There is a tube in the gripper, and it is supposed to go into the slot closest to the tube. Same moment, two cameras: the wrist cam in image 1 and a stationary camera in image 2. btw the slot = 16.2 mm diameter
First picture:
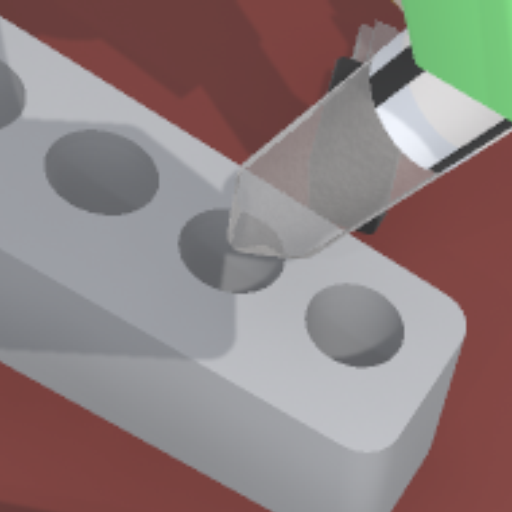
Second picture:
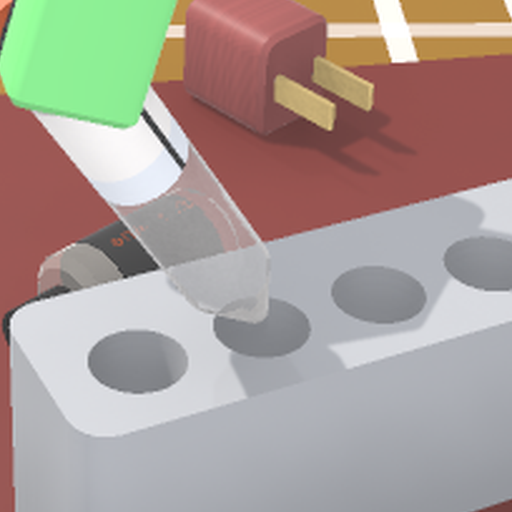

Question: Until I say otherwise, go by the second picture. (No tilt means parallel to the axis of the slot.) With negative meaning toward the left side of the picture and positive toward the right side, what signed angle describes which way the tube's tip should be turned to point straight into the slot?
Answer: -23.2°
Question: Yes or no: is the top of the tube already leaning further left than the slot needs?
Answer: yes
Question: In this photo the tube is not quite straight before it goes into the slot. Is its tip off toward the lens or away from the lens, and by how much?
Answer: Away from the lens, 22.8°
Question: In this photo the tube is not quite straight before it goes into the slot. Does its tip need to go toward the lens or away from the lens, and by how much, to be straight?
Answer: Toward the lens, 22.8°
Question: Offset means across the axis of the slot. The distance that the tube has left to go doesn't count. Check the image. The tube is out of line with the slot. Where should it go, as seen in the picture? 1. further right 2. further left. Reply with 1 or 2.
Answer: 1
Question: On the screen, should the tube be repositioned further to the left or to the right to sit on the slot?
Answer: It should be repositioned further to the right.
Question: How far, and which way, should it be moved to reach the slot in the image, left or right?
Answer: 1 mm right
